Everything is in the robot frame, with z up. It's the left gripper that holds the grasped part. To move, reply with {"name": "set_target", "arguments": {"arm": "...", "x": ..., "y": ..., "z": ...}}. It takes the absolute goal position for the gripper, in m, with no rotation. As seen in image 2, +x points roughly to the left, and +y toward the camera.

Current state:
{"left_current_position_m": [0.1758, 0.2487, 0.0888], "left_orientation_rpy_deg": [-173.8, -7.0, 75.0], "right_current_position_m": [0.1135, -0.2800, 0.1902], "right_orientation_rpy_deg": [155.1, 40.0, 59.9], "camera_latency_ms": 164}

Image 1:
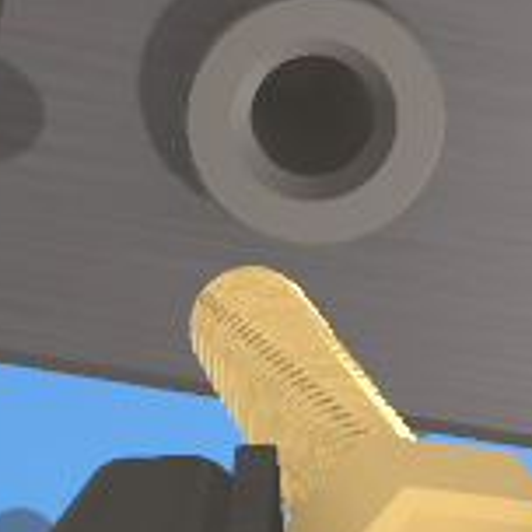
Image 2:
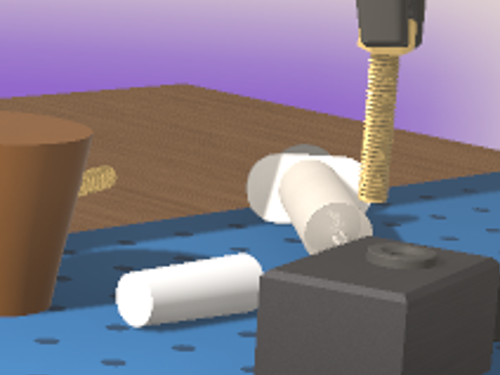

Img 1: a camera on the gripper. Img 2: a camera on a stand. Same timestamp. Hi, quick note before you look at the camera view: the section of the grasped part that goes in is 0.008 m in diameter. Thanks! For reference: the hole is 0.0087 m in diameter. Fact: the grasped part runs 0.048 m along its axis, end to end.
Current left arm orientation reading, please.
[-173.8, -7.0, 75.0]
